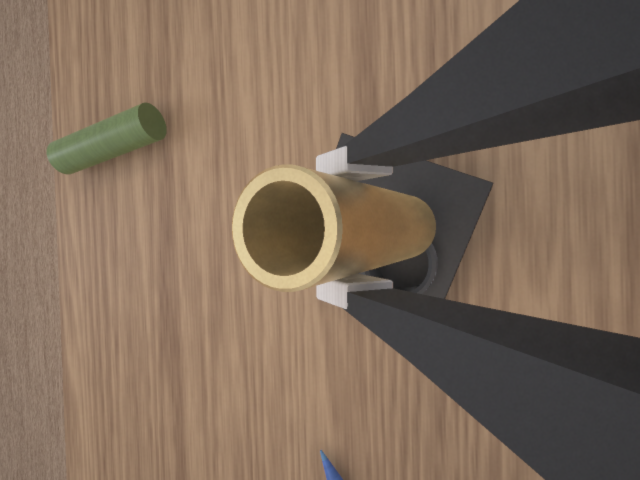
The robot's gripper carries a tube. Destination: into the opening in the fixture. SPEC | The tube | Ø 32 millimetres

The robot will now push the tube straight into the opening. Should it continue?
Not yet. Swing the tube's rear end 5 deg right, pivoting on its tip. Move the tube 5.9 mm left and 20.0 mm down in the image. Then slide it straight in.
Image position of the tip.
[403, 226]
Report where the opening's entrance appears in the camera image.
[396, 263]
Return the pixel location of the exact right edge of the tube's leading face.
[435, 226]
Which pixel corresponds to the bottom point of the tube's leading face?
[403, 258]
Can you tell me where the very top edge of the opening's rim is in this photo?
[396, 232]
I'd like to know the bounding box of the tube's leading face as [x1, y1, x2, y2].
[373, 195, 435, 258]
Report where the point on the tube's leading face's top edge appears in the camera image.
[403, 195]
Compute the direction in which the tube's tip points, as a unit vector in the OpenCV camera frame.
[0.43, -0.02, 0.90]
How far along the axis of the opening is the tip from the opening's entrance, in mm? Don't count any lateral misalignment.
Unclear from nearly end-on: about 0 to 21 mm. A side view would help.
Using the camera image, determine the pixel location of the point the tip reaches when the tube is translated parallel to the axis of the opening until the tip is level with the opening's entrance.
[407, 226]
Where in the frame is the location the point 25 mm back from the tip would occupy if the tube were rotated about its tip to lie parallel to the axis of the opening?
[394, 226]
